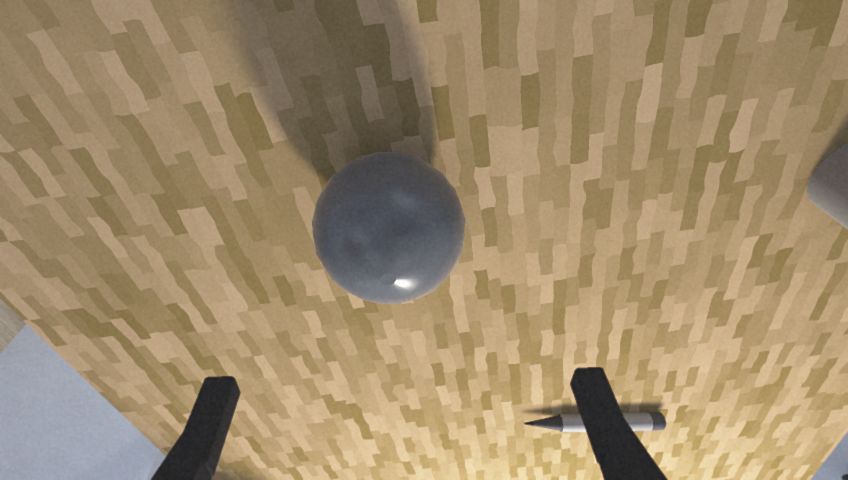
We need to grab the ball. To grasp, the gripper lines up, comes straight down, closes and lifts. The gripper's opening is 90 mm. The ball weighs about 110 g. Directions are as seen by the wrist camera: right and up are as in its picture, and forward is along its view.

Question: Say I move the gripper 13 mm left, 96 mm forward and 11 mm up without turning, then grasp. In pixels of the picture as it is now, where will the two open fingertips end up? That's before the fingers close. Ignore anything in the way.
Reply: (294, 297) and (480, 293)

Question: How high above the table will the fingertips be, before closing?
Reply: 50 mm

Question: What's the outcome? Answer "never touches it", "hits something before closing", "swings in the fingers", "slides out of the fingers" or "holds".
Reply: slides out of the fingers

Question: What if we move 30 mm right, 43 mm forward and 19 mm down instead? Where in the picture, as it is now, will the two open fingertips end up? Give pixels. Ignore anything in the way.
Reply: (369, 398) and (614, 392)

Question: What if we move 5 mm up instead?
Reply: (237, 365) and (570, 357)

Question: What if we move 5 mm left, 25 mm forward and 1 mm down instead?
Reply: (255, 363) and (531, 356)

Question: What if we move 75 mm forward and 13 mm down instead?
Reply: (310, 358) and (515, 353)

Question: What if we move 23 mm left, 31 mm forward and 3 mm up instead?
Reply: (208, 346) and (475, 340)

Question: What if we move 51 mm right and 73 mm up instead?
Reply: (428, 108) and (755, 108)
